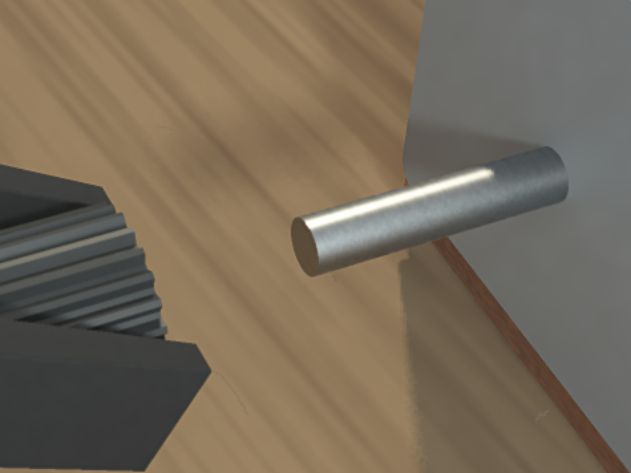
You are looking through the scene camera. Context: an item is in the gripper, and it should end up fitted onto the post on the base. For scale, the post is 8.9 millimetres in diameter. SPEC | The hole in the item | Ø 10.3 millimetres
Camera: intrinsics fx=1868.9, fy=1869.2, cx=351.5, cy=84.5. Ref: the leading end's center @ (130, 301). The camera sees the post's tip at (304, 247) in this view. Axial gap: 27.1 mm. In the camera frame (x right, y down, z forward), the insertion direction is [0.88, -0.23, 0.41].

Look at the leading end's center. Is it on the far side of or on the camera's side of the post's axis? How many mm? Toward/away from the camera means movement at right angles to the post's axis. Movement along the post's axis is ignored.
0 mm

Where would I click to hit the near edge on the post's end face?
(315, 243)

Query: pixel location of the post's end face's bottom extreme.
(313, 277)

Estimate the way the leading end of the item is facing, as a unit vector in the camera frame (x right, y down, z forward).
[0.88, -0.23, 0.41]

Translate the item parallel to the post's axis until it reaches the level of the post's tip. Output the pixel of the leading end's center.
(306, 249)

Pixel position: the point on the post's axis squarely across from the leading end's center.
(128, 298)

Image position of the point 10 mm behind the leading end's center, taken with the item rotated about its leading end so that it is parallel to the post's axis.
(61, 322)
